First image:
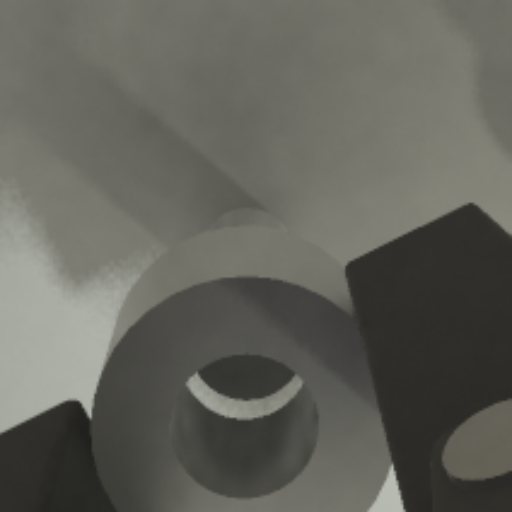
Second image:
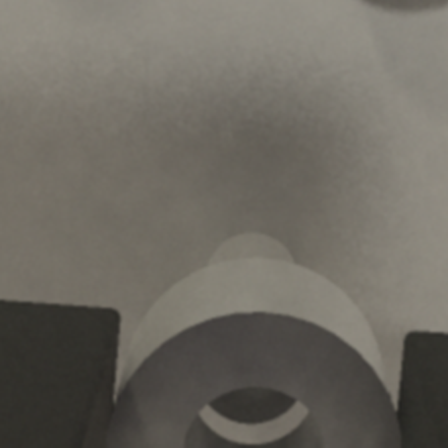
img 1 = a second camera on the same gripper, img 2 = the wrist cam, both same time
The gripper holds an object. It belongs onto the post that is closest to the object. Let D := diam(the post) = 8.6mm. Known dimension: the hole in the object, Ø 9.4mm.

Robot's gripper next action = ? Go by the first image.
It's lined up and straight, so slide it straight on.
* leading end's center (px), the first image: (245, 356)
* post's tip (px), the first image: (247, 344)
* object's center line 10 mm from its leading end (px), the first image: (245, 422)
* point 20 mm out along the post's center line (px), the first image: (247, 489)
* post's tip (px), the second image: (251, 369)
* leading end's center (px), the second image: (253, 383)
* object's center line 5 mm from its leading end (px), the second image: (253, 415)
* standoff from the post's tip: 2.1 mm
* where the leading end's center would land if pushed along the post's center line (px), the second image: (253, 371)
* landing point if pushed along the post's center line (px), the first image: (245, 344)

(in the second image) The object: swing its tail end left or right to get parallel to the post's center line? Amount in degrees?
0 degrees

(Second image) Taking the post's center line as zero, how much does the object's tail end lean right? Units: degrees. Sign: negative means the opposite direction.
0

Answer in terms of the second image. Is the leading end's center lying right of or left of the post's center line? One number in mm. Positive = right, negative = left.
0.1
